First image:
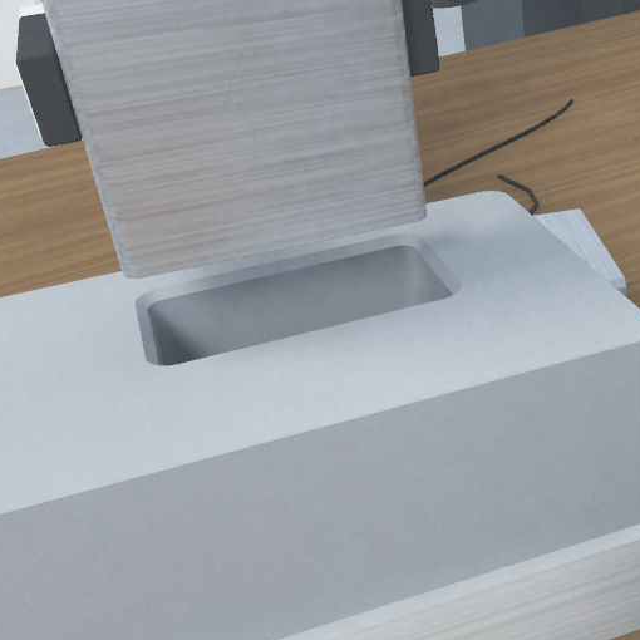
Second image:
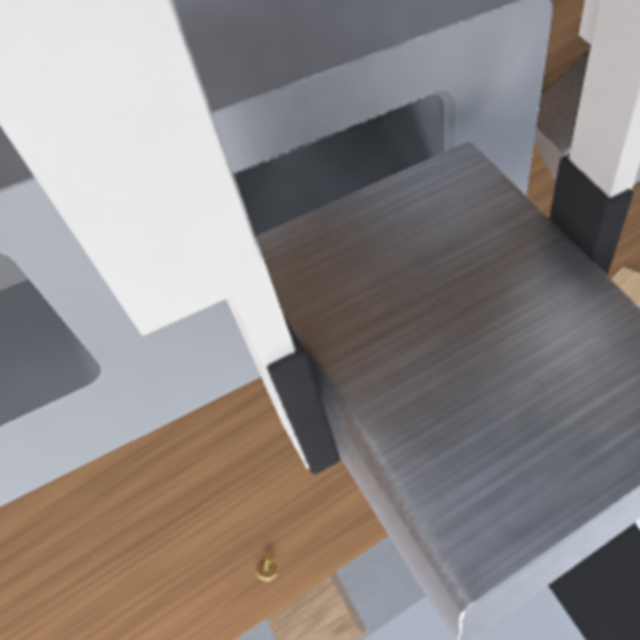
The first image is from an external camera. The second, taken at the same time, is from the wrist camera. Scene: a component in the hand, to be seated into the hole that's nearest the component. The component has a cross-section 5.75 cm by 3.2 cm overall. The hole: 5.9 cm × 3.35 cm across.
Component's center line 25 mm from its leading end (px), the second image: (427, 318)
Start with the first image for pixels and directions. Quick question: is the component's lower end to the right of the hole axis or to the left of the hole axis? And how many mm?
2.1 mm left
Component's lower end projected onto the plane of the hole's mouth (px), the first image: (285, 294)
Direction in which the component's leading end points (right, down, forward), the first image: [0.07, 0.83, 0.56]
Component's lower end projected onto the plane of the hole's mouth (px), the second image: (334, 198)
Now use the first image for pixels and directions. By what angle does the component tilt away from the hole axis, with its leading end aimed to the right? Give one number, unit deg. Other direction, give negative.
-1
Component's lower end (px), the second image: (367, 242)
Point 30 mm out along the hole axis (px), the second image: (407, 281)
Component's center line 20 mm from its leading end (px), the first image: (247, 119)
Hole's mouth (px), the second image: (342, 197)
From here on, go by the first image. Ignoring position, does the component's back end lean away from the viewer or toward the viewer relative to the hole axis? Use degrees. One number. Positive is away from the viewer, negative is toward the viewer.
0
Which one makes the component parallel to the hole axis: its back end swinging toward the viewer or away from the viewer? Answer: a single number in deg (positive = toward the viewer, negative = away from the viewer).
0
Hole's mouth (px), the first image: (295, 293)
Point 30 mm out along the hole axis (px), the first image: (263, 149)
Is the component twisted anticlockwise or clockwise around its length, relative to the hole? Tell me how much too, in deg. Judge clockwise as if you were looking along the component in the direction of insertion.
0°
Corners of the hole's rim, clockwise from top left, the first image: (143, 294), (409, 234), (456, 291), (158, 364)
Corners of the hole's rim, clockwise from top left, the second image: (202, 192), (448, 94), (447, 201), (244, 293)
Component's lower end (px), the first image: (268, 220)
